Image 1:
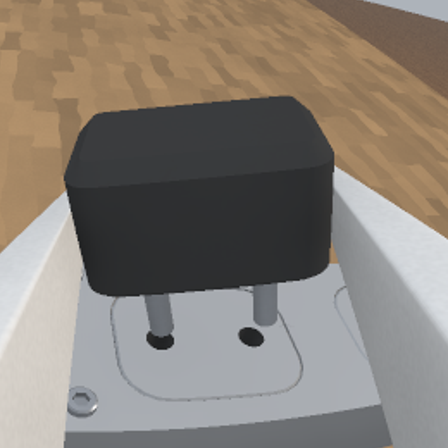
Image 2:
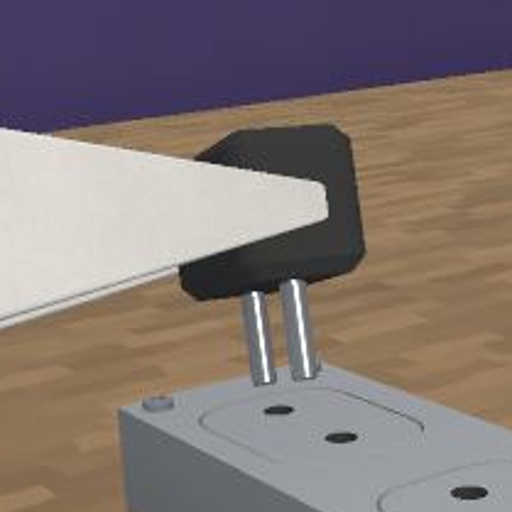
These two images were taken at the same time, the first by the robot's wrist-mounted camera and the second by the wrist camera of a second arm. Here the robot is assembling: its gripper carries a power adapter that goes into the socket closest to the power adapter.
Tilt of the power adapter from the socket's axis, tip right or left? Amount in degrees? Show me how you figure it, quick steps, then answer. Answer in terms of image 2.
Tip at (284, 382)
30 mm back along its center line: (260, 207)
If it were straight, that would be at (274, 207)
The difference has a component of 14.0 px left
At about 6.02 px/mm, that's 14.0 / 6.02 = 2.3 mm
Its top leans asin(2.3 / 30) = 4° that way, so its tip points right
Answer: Right, 4 degrees
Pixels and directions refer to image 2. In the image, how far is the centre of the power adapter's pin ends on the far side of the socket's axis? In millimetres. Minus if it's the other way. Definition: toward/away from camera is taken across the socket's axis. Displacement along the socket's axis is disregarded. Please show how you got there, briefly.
Image 2: tip at (284, 382), socket at (309, 423)
Image 1: tip at (214, 325), socket at (206, 338)
Let g be the gap along the axis, d the offset away from image 2's camera, and s the offset to the right in image 2
s ≈ -3.8 mm
In image 2 it looks 7.1 mm out along the axis: 0.94 g + 0.33 d = 7.1
In image 1 it looks 0.4 mm across the axis (right is positive): -1.0 d + 0.08 s = 0.4
Solving: g = 7.8 mm, d = -0.7 mm
Answer: -0.7
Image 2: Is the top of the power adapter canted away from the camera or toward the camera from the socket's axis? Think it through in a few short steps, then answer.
If it were straight, the power adapter would be seen about 73° from end-on
It's seen about 90° from end-on
Its top leans 90 - 73 = 17° away from the camera, so its tip points toward the camera
Answer: Away
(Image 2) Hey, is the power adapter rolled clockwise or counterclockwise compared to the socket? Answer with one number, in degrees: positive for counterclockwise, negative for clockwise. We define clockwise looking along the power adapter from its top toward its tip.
-11
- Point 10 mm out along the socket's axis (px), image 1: (219, 303)
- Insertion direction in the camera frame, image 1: [-0.23, 0.88, 0.41]
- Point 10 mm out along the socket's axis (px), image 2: (306, 367)
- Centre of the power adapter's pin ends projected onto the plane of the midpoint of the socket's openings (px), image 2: (287, 426)
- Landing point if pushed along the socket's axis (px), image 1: (204, 352)
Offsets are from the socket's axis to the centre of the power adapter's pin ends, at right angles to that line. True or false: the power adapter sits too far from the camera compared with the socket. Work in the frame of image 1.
False
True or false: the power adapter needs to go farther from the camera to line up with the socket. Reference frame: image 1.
True
